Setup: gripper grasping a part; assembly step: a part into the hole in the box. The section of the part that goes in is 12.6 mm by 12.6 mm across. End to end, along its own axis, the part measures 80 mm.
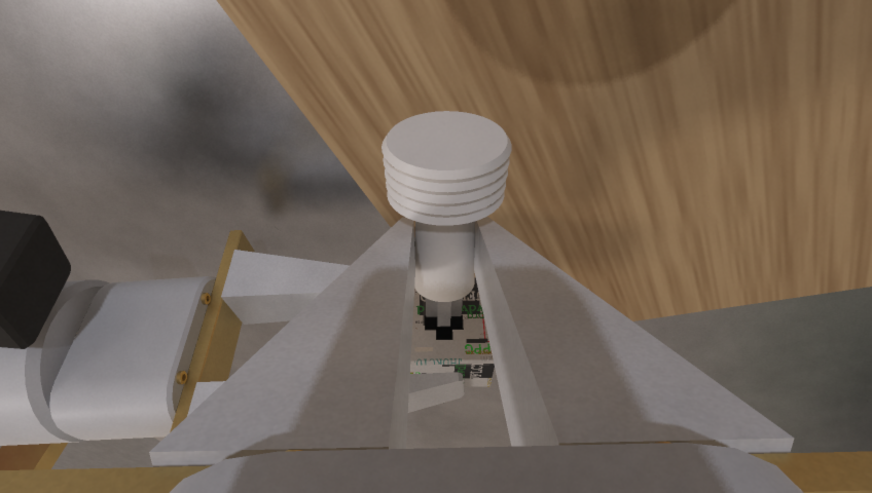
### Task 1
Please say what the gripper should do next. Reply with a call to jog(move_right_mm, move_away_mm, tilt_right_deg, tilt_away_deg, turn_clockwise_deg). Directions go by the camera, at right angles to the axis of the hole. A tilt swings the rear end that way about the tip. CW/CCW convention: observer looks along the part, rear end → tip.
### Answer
jog(0.3, -0.2, 0, 0, 0)

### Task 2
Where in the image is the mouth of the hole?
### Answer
[443, 322]

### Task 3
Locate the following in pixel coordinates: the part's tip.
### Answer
[443, 311]

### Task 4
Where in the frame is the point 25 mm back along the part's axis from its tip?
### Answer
[444, 272]

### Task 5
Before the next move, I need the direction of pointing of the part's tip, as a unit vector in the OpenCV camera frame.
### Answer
[0.00, 0.61, 0.80]

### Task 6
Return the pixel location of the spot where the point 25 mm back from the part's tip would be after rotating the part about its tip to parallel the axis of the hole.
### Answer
[444, 272]

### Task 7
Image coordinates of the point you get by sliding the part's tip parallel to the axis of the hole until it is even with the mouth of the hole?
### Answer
[443, 322]
